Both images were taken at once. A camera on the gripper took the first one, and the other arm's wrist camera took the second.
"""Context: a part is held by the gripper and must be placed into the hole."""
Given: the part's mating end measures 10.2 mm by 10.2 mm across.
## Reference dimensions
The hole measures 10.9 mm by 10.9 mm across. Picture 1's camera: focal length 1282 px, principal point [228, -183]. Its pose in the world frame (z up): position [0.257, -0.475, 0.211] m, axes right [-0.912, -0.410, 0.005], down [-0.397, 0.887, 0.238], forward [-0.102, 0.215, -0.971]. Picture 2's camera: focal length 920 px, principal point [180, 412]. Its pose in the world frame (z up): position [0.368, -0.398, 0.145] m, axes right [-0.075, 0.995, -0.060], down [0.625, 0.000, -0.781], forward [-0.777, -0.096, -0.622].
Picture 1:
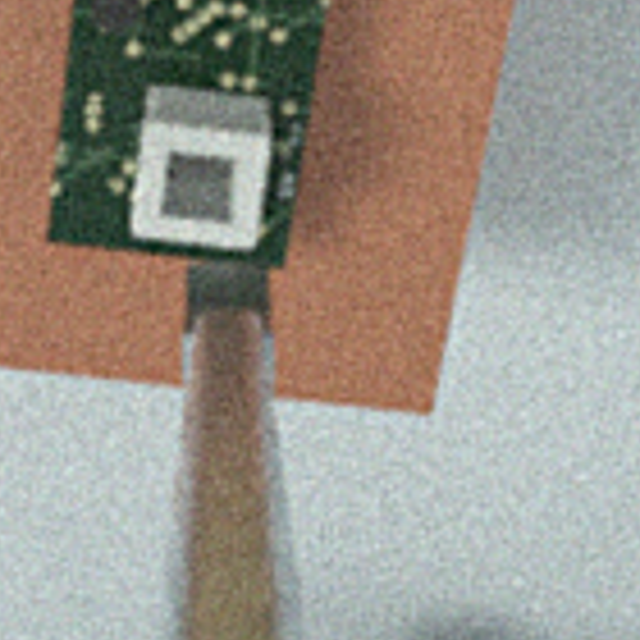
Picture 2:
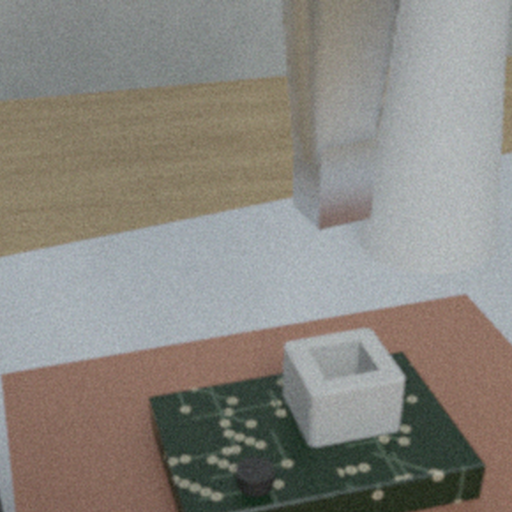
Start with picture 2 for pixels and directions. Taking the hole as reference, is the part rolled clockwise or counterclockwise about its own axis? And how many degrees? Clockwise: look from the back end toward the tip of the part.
Counterclockwise, 8°
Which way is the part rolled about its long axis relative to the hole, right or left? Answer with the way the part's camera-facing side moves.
Right
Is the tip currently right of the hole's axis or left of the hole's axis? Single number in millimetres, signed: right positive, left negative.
-3.5
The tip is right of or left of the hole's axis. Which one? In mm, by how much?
Left, 3.5 mm
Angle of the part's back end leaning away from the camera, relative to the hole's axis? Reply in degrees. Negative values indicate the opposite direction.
0
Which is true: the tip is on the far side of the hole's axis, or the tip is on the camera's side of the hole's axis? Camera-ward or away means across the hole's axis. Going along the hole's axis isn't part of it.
Far side
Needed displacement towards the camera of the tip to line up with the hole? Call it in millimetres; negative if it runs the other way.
+2.6
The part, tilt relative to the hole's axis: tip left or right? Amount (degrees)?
0°
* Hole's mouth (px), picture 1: [200, 187]
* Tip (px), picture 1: [228, 298]
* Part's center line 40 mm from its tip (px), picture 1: [230, 550]
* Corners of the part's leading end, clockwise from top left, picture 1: [188, 263], [266, 263], [266, 331], [189, 332]
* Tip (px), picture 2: [331, 213]
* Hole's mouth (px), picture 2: [342, 359]
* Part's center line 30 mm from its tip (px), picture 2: [339, 38]
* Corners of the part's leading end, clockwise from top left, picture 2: [294, 207], [342, 196], [369, 218], [319, 230]
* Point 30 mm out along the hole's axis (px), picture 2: [351, 219]
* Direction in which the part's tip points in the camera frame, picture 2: [0.06, 0.78, 0.62]
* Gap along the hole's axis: 29.9 mm
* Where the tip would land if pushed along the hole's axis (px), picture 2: [325, 351]
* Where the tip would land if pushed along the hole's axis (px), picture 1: [227, 176]
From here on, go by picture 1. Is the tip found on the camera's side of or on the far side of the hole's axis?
Camera's side
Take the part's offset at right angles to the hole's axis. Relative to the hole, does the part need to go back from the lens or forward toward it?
Back from the lens, 1.9 mm.
